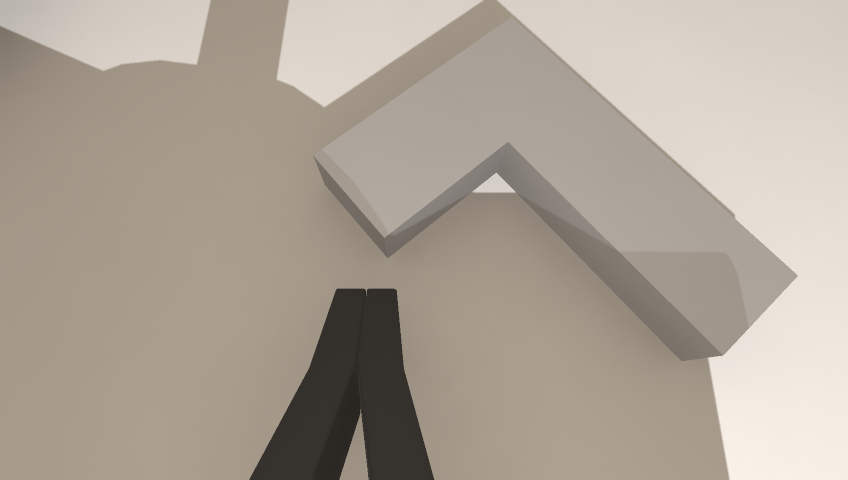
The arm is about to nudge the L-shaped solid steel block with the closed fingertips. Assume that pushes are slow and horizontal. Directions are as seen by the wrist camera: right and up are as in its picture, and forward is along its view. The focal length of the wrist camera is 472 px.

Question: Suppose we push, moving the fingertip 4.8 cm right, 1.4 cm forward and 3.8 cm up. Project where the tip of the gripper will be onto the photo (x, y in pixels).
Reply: (561, 157)

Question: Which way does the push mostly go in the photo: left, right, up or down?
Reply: right

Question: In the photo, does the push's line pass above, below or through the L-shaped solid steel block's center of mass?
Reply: Through it

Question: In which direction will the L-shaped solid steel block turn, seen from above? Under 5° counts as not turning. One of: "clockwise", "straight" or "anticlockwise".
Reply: straight
